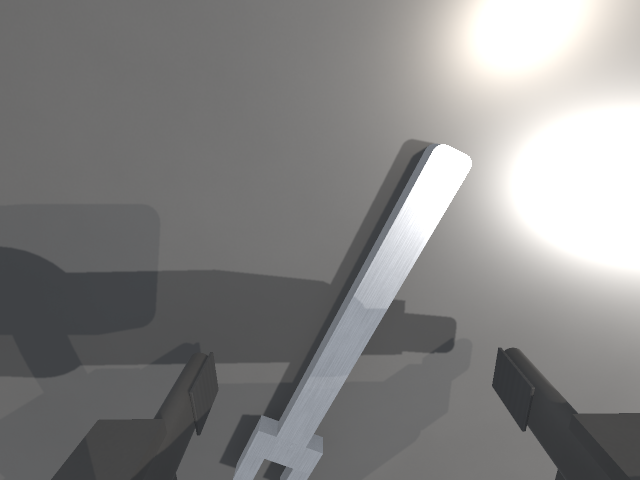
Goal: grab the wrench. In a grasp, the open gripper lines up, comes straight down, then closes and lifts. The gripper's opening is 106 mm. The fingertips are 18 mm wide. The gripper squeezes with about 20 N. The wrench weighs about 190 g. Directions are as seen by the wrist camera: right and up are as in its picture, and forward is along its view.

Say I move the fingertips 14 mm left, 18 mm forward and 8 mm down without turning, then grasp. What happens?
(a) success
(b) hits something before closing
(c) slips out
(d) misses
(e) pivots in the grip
a

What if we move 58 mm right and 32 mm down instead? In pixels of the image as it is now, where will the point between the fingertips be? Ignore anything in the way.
(507, 452)

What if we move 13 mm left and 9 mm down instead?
(319, 391)

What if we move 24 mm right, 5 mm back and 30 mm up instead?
(420, 291)
